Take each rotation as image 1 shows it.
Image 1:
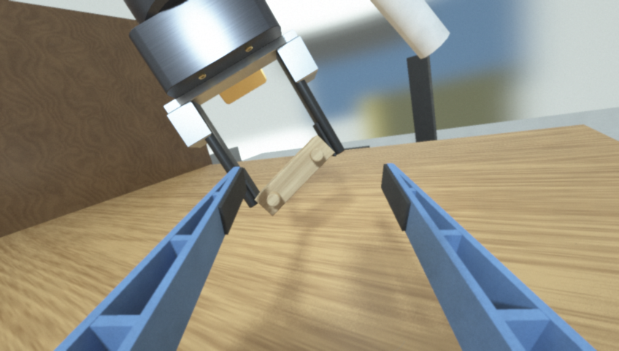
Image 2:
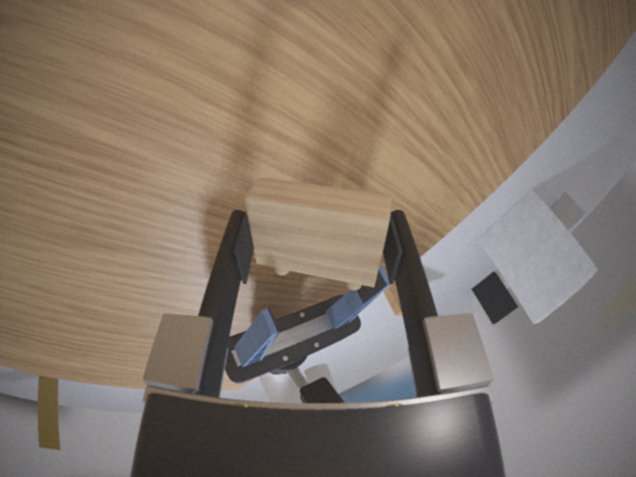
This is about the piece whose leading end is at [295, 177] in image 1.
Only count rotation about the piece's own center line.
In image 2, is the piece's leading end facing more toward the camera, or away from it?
away

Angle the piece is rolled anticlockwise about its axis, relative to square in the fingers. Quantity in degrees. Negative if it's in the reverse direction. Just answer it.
14.4

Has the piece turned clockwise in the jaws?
no
